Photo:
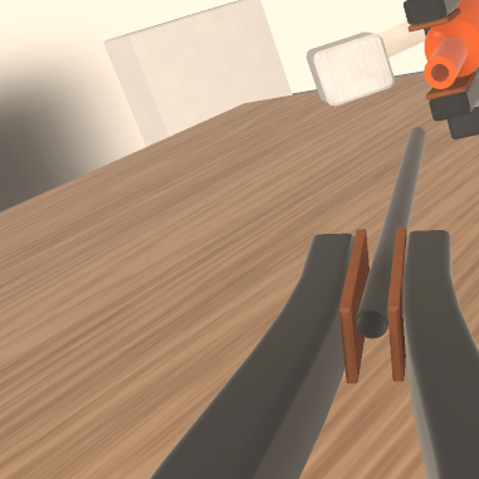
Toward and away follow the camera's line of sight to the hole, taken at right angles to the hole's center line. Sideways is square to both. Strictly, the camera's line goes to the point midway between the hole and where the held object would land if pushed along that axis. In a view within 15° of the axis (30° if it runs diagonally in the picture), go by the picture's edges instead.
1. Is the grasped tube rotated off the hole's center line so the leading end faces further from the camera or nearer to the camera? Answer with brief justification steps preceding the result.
If it were straight, the grasped tube would be seen about 21° from end-on
It's seen about 13° from end-on
Its tail end leans 21 - 13 = 8° nearer to the camera, so its leading end points further from the camera
Answer: further
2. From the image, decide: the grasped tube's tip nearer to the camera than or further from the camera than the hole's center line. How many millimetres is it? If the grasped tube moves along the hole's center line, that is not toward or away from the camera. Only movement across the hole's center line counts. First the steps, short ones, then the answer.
Leading end at [417, 135], hole at [439, 73]
Gap along the axis ≈ 22.9 mm
Pushed straight in, it lands at [429, 113]
Its miss has a component of 40.2 px further from the camera
Scale that way ≈ 3.03 px/mm
Offset = 40.2 / 3.03 = 13.3 mm
Answer: 13.3 mm further
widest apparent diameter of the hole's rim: 19 px
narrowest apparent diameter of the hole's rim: 18 px
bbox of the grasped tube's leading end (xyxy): [408, 127, 426, 144]
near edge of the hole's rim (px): [444, 65]
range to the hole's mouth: 27.8 cm
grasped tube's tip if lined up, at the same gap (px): [428, 92]
